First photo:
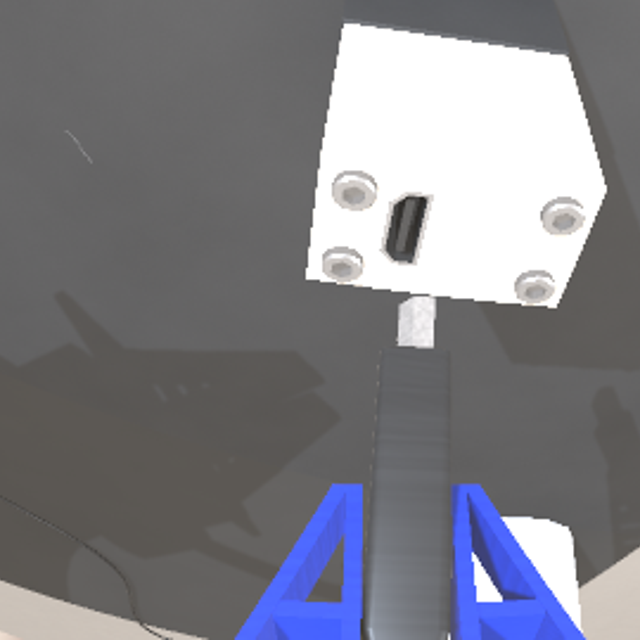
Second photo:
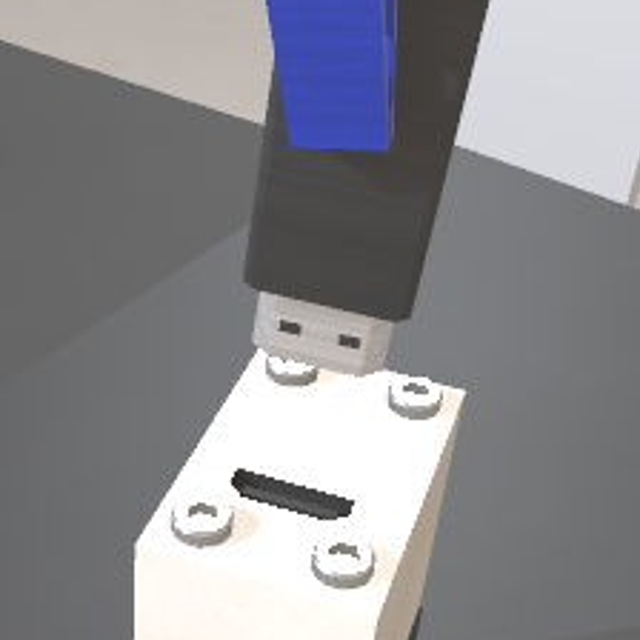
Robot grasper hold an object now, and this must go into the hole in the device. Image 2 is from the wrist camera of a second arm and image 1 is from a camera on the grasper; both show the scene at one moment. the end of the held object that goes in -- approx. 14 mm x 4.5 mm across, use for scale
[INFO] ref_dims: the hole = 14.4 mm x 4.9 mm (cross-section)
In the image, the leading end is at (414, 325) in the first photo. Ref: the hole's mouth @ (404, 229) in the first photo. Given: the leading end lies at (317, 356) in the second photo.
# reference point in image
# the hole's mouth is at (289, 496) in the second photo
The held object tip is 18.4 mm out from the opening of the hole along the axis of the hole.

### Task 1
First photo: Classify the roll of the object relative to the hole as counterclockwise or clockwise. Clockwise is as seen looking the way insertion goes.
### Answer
Counterclockwise

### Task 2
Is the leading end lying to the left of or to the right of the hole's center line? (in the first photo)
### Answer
Right

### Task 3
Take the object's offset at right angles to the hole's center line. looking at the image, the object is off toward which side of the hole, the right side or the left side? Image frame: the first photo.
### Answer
the right side

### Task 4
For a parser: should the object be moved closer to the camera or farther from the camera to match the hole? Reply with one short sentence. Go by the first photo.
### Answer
It should be moved closer to the camera.

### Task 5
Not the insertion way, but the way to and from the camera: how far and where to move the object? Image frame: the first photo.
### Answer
1.0 mm closer to the camera

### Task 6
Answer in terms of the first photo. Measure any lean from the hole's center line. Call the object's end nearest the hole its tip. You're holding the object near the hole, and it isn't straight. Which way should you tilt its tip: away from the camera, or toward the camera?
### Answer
away

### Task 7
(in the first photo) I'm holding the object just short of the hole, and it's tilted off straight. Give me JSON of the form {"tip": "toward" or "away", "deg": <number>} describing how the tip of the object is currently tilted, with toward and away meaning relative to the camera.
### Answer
{"tip": "toward", "deg": 3.5}
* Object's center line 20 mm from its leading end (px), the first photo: (410, 453)
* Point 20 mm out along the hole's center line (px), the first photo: (401, 330)
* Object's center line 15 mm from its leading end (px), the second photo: (341, 233)
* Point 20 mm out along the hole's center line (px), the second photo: (306, 351)
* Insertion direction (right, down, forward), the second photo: [-0.08, 0.77, 0.63]
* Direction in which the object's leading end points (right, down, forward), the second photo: [-0.14, 0.75, 0.65]
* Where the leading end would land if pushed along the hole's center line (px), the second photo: (300, 488)
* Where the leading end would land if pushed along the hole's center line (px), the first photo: (416, 234)
